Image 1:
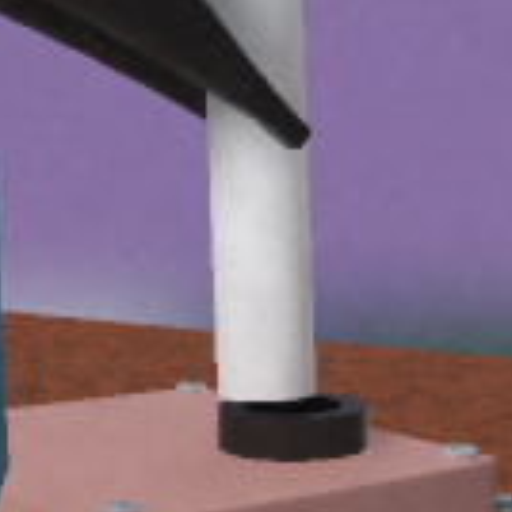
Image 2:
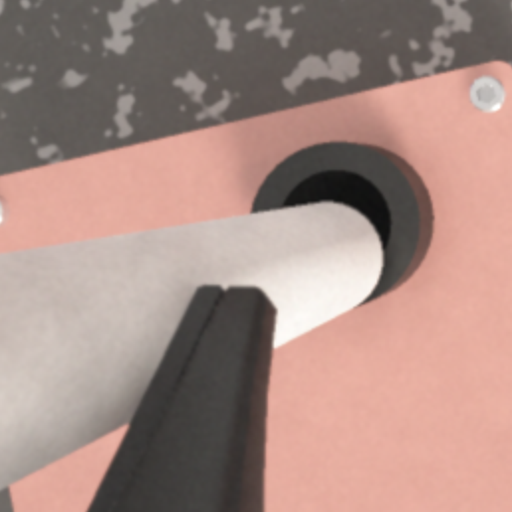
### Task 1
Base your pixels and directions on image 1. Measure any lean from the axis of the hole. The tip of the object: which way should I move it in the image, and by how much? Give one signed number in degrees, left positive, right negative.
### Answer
2°
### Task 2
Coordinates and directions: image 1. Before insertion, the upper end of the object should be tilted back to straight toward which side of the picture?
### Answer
Right
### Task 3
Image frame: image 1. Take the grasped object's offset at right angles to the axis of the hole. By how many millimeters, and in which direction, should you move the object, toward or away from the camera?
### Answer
1.8 mm away from the camera
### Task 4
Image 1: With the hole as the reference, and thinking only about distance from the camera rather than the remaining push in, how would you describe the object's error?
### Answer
Closer to the camera than the target
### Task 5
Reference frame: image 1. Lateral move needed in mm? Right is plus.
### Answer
4.7 mm
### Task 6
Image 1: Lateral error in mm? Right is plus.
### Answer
-4.7 mm
